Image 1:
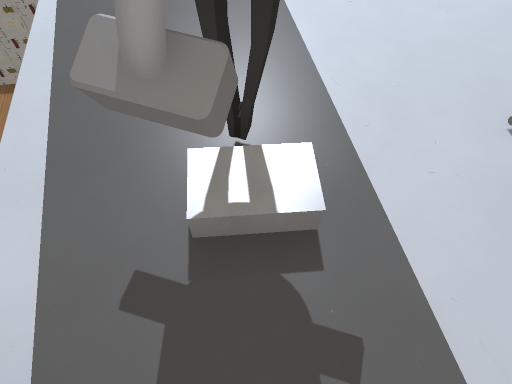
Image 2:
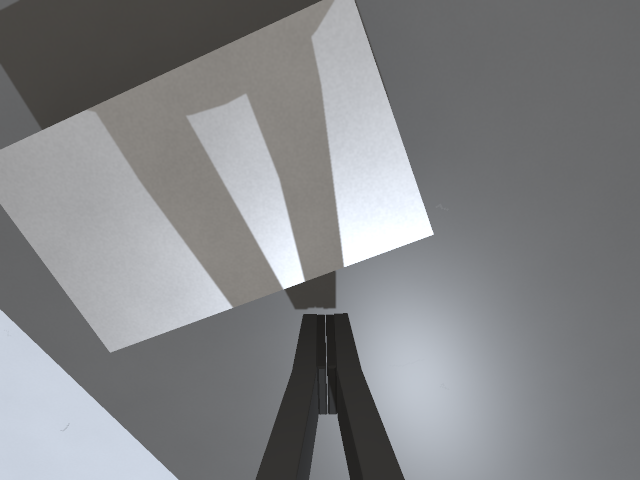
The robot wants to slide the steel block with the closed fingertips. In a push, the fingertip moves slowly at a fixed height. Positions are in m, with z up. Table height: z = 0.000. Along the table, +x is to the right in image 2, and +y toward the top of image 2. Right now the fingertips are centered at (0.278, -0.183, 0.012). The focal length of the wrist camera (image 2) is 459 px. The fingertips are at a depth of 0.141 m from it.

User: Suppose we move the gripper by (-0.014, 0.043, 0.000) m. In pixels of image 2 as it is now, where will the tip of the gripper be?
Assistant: (272, 201)

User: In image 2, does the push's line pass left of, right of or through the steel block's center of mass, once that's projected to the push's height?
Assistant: Right of it

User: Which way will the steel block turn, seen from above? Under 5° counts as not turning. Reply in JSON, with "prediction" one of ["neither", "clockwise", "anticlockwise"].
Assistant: {"prediction": "anticlockwise"}

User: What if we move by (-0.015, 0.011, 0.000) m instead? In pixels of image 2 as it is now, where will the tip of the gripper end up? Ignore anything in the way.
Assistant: (275, 306)
